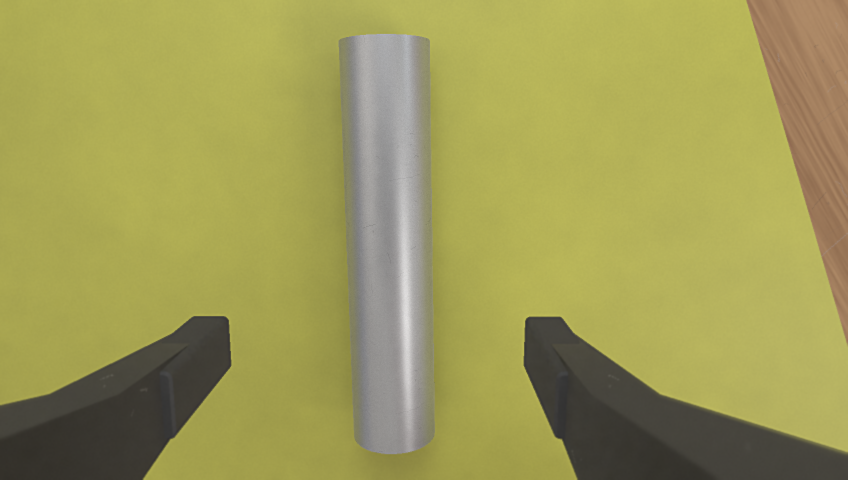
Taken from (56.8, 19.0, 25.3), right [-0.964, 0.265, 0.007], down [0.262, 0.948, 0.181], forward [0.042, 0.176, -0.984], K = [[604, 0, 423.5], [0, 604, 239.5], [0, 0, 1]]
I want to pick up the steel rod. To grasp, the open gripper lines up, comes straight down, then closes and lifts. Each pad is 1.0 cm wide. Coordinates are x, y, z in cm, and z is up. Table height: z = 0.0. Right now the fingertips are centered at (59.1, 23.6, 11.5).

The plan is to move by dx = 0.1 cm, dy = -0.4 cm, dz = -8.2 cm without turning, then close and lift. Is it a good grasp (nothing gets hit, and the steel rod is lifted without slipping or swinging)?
No.
